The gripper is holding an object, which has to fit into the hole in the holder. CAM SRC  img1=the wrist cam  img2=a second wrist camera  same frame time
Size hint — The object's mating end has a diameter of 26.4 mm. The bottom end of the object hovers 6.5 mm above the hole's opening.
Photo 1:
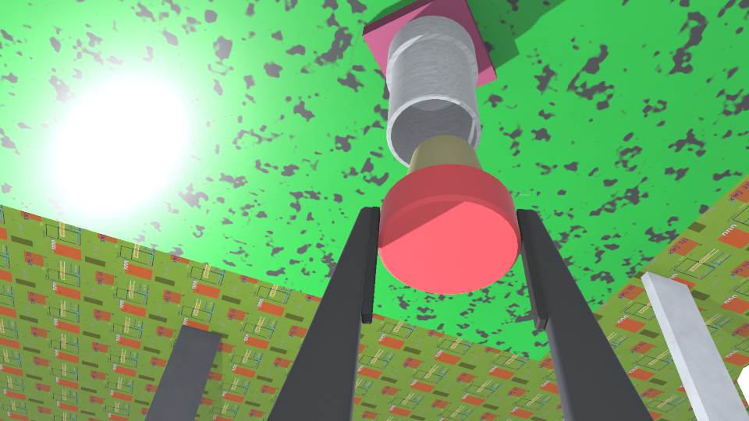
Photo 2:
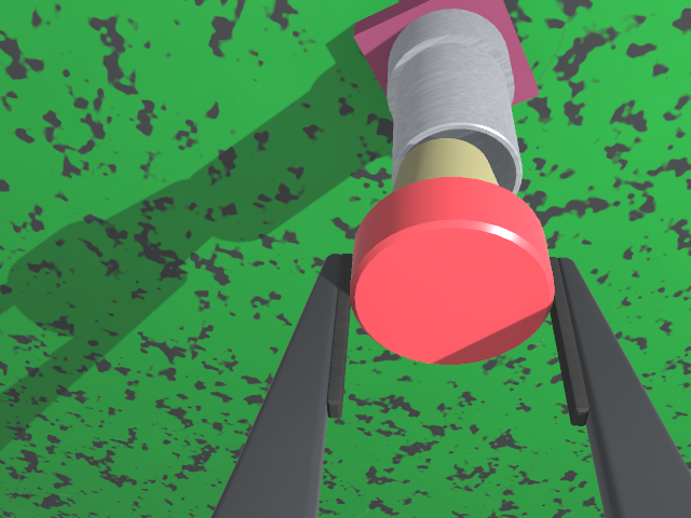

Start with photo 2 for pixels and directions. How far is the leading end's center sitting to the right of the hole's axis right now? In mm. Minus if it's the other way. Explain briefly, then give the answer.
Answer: Leading end at [443, 177], hole at [456, 179]
Gap along the axis ≈ 6.5 mm
Pushed straight in, it lands at [443, 160]
Its miss has a component of 12.3 px to the left
Scale that way ≈ 4.43 px/mm
Offset = 12.3 / 4.43 = 2.8 mm
So: -2.8

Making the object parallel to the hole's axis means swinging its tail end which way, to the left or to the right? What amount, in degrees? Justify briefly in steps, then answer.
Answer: Leading end at [443, 177]
30 mm back along its center line: [449, 270]
If it were straight, that would be at [449, 270]
The difference has a component of 0.0 px to the left
At about 5.31 px/mm, that's 0.0 / 5.31 = 0.0 mm
Its tail end leans asin(0.0 / 30) = 0° that way
So: 0°

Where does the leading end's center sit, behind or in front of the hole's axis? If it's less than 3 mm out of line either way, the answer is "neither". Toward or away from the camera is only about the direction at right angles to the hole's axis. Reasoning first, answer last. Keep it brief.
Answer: Photo 2: leading end at [443, 177], hole at [456, 179]
Photo 1: leading end at [444, 162], hole at [433, 136]
Let g be the gap along the axis, d the offset away from photo 2's camera, and s the offset to the right in photo 2
s ≈ -2.8 mm
In photo 2 it looks -0.6 mm out along the axis: 0.59 g + 0.81 d + 0.01 s = -0.6
In photo 1 it looks 8.1 mm out along the axis: 0.56 g - 0.83 d + 0.04 s = 8.1
Solving: g = 6.5 mm, d = -5.5 mm
So: In front
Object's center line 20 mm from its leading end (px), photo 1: [446, 204]
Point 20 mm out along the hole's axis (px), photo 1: [434, 175]
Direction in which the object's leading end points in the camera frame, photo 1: [0.06, -0.67, 0.74]
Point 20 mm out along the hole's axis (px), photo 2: [460, 235]
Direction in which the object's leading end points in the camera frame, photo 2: [0.06, -0.67, 0.74]
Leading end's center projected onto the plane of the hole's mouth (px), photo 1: [443, 150]

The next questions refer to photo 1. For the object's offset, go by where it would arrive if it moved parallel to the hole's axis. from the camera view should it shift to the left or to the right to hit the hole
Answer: to the left

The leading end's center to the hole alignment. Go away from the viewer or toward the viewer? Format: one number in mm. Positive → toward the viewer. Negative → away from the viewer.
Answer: 5.4

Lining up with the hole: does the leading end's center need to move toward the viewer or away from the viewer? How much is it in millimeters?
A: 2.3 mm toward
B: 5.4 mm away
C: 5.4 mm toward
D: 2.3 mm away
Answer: C
